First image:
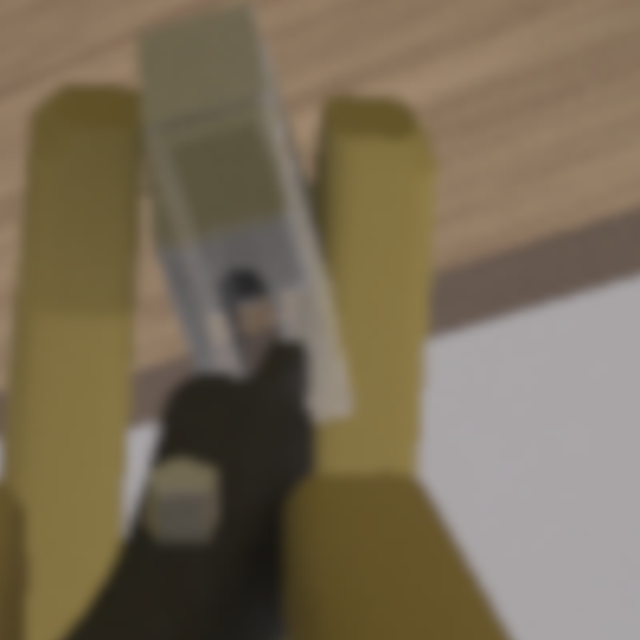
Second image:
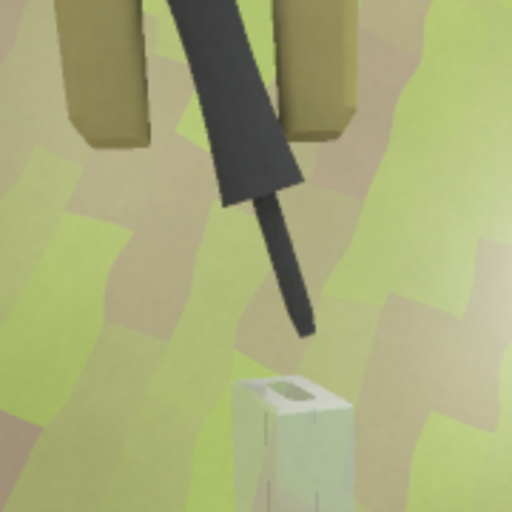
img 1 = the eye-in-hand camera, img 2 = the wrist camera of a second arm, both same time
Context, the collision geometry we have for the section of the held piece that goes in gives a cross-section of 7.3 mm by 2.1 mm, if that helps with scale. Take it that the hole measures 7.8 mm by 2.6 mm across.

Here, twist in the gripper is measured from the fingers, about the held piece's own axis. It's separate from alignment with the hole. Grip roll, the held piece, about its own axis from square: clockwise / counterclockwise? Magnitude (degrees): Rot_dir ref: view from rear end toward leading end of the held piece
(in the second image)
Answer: clockwise, 1.1°
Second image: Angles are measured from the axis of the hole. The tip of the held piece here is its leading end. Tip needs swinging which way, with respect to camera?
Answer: Away from the camera.
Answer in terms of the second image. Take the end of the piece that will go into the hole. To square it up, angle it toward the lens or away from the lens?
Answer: Away from the lens
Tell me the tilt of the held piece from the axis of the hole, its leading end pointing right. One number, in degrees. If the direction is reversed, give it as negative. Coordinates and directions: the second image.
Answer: 17.0
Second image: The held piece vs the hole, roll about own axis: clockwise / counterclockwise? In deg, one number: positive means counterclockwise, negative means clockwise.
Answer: -17.3
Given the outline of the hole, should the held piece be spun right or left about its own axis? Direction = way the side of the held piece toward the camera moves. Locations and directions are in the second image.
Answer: right
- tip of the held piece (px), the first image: [293, 388]
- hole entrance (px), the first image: [255, 334]
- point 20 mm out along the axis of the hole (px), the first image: [287, 558]
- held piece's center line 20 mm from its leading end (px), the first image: [194, 597]
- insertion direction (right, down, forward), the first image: [-0.07, -0.46, 0.88]
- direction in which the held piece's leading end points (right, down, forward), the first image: [0.22, -0.39, 0.89]
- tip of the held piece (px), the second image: [306, 332]
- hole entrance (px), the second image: [290, 390]
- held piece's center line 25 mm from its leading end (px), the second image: [213, 40]
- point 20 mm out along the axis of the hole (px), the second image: [286, 156]
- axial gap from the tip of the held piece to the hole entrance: 5 mm
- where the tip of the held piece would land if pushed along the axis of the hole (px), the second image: [307, 390]
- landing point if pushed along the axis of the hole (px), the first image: [285, 335]
